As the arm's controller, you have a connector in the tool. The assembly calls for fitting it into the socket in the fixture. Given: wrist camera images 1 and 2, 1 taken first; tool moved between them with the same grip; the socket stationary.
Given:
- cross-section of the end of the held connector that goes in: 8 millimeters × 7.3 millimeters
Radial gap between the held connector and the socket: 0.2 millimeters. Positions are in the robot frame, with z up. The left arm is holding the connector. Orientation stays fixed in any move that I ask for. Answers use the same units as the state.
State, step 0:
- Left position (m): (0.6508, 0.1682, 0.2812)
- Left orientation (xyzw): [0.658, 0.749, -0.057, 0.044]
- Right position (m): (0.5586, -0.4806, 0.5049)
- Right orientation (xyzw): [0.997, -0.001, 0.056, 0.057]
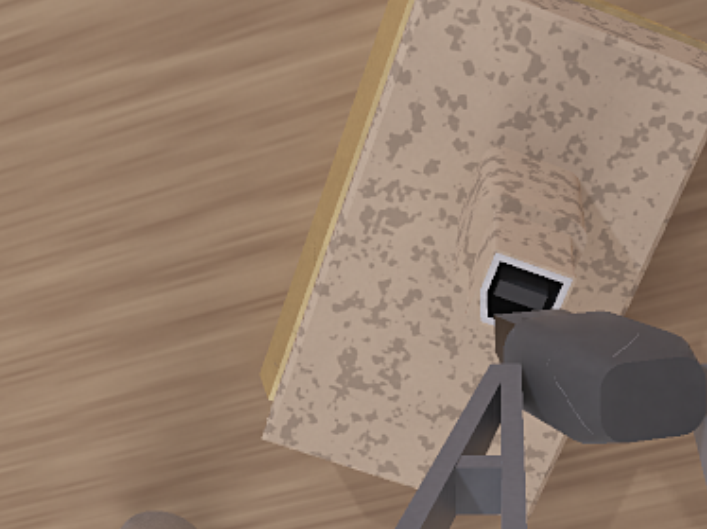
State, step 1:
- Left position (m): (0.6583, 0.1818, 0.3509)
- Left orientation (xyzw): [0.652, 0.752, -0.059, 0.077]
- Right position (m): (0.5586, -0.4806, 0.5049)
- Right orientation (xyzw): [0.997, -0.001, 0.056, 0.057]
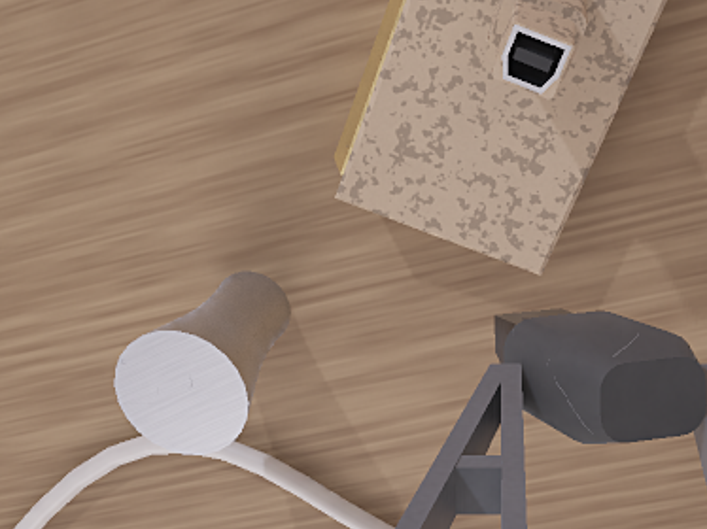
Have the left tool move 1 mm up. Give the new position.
(0.6583, 0.1818, 0.3519)

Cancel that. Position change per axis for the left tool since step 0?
(0.0075, 0.0136, 0.0697)

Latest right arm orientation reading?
[0.997, -0.001, 0.056, 0.057]
